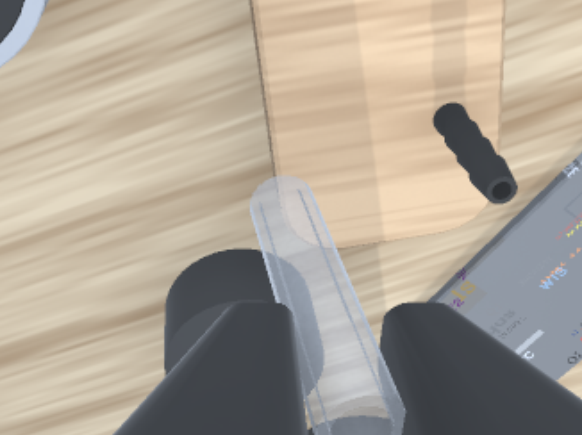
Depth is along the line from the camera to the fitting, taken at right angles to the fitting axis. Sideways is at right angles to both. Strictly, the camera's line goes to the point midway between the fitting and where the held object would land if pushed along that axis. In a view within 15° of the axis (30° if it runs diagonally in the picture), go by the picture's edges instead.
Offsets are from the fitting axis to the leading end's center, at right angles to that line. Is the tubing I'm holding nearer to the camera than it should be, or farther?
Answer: It's nearer than it should be.
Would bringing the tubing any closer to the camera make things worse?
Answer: Yes
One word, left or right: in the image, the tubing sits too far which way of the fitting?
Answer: left
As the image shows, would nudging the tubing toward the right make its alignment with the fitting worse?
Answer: No
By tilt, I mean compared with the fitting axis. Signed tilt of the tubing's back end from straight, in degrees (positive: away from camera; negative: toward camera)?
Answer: +2°
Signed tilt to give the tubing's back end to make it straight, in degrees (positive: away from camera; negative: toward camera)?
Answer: -2°
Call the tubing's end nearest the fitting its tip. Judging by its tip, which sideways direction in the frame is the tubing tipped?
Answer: Left
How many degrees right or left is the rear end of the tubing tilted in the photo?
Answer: 3° right.
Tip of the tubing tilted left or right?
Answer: Left
